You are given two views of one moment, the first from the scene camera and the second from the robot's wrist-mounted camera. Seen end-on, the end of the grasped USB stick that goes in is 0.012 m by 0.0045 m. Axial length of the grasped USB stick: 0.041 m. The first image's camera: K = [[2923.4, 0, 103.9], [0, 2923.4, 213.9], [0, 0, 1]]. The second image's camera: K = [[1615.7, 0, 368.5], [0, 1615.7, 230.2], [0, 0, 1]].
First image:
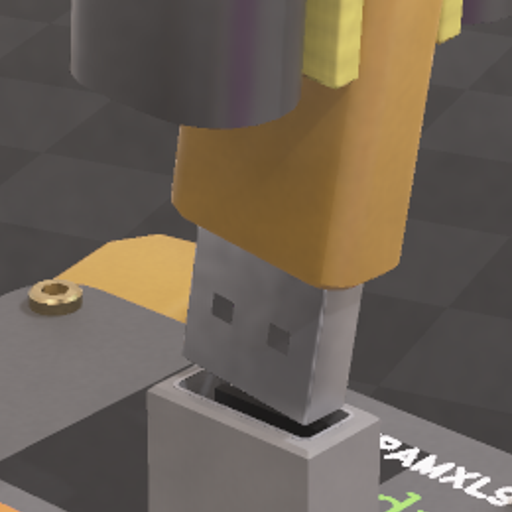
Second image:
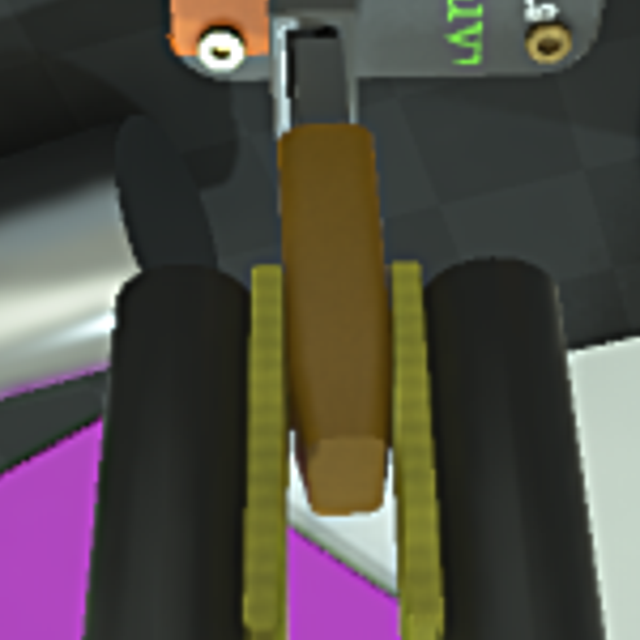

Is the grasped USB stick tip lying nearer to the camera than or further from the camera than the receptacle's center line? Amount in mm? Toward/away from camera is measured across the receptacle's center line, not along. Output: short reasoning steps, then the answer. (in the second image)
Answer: The second image: tip at (319, 82), receptacle at (313, 80)
The first image: tip at (261, 382), receptacle at (262, 399)
Let g be the gap along the axis, d the offset away from the second image's camera, and s the offset to the right in the second image
s ≈ 0.5 mm
In the second image it looks 0.2 mm out along the axis: 0.63 g + 0.77 d = 0.2
In the first image it looks 1.2 mm out along the axis: 0.88 g - 0.31 d + 0.35 s = 1.2
Solving: g = 1.0 mm, d = -0.5 mm
So: nearer, 0.5 mm

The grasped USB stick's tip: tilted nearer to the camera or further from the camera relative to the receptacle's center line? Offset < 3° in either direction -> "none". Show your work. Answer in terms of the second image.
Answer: If it were straight, the grasped USB stick would be seen about 39° from end-on
It's seen about 47° from end-on
Its back end leans 47 - 39 = 8° further from the camera, so its tip points nearer to the camera
So: nearer

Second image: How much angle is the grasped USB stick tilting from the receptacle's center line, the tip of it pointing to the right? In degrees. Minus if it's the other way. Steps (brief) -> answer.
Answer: Tip at (319, 82)
30 mm back along its center line: (337, 354)
If it were straight, that would be at (322, 324)
The difference has a component of 15.8 px to the right
At about 12.53 px/mm, that's 15.8 / 12.53 = 1.3 mm
Its back end leans asin(1.3 / 30) = 2° that way, so its tip points to the left
So: -2
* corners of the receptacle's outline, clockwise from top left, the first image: (174, 385), (220, 361), (352, 415), (306, 440)
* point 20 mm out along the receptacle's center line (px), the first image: (262, 142)
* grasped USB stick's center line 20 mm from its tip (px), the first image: (297, 133)
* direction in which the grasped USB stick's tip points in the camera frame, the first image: [-0.10, 0.88, 0.46]
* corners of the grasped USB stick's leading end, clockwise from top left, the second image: (292, 37), (343, 35), (344, 124), (296, 127)
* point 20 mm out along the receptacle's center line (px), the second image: (314, 232)
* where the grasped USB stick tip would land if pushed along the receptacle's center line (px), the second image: (319, 75)
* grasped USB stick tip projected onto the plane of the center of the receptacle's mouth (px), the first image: (261, 394)
